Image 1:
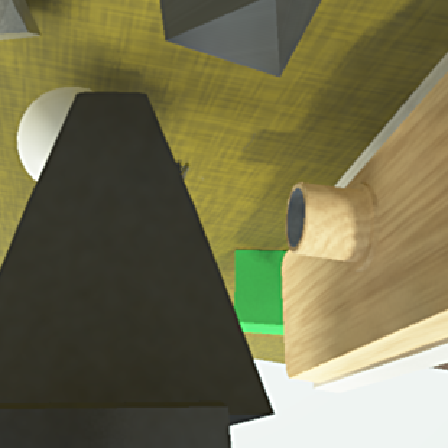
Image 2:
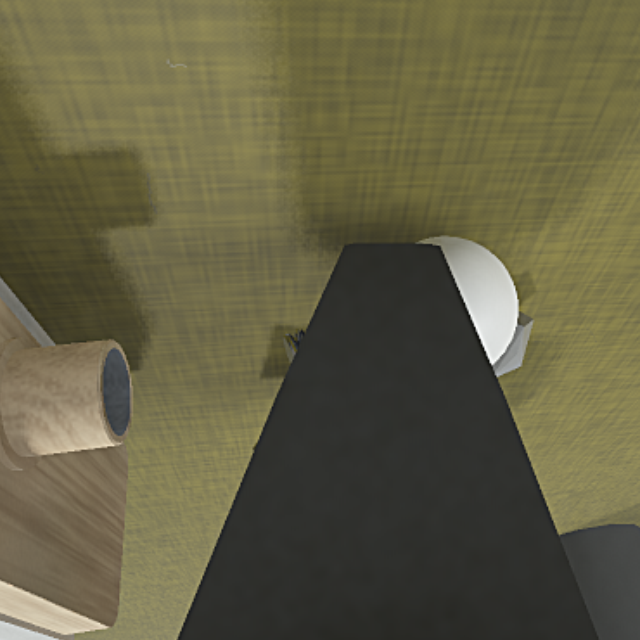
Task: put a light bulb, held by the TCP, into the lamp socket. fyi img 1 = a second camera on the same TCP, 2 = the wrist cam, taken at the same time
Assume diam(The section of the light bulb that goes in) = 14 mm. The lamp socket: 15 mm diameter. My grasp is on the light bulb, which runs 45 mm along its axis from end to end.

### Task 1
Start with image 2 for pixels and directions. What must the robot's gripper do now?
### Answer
Swing the light bulb's back end 16° toward the bottom of the picture and 9° toward the viewer, pivoting on its leading end. Shift the light bulb 4.1 mm toward the viewer. Then slide it straight in.
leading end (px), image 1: [179, 188]
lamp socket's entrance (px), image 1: [295, 217]
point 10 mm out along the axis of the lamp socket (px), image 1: [255, 211]
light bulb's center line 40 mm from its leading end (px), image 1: [42, 126]
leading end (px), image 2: [296, 369]
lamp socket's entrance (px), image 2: [117, 391]
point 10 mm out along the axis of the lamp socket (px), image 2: [177, 384]
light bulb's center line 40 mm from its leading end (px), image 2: [485, 292]
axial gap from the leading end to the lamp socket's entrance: 30.1 mm
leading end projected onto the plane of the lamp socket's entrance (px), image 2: [124, 390]
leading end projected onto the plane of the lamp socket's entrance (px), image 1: [299, 204]
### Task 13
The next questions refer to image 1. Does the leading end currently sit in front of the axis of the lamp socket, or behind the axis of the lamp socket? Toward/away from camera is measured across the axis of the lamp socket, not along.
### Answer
in front
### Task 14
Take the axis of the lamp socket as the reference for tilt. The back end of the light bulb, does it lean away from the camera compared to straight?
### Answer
Yes
